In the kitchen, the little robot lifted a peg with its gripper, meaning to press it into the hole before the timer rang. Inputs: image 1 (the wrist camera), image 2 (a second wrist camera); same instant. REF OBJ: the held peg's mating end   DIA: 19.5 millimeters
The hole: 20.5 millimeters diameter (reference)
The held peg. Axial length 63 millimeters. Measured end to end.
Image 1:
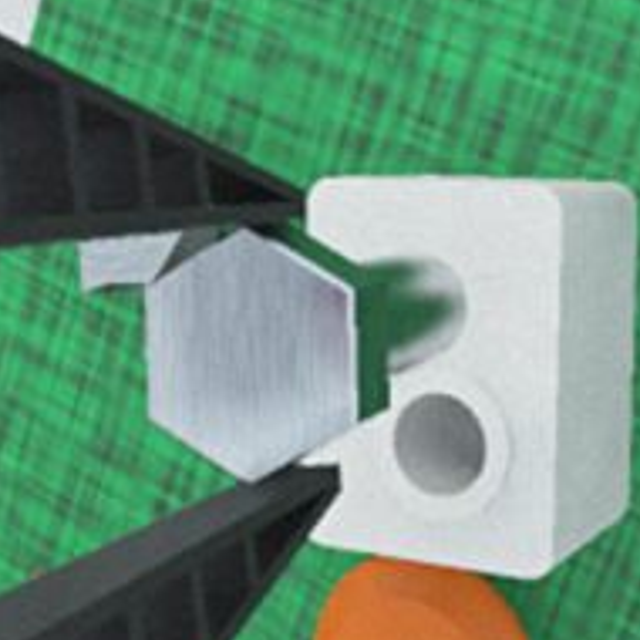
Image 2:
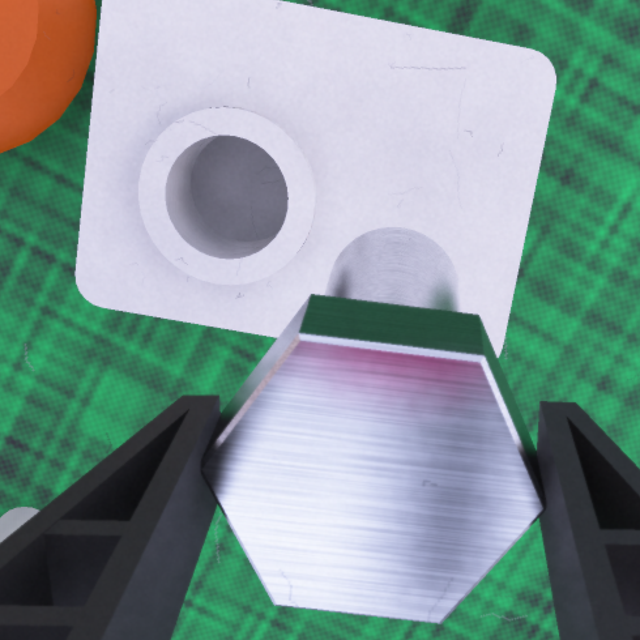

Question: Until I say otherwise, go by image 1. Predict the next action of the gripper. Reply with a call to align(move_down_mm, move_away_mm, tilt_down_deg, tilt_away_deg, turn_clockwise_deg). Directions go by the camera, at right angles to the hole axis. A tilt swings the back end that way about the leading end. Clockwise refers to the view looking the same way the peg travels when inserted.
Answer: align(25.4, 16.6, -3, 7, 0)
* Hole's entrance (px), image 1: x=438, y=444
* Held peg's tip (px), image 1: x=414, y=306
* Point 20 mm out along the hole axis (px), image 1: x=388, y=466
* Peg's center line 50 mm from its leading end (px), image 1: x=289, y=343
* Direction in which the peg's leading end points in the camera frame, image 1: [0.28, -0.03, 0.96]
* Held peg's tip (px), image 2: x=393, y=291
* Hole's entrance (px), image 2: x=226, y=198
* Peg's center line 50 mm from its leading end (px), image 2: x=379, y=433
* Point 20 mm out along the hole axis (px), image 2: x=205, y=210
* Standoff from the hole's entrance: 0.023 m
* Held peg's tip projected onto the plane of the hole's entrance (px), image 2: x=395, y=266
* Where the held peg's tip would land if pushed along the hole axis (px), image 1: x=472, y=294
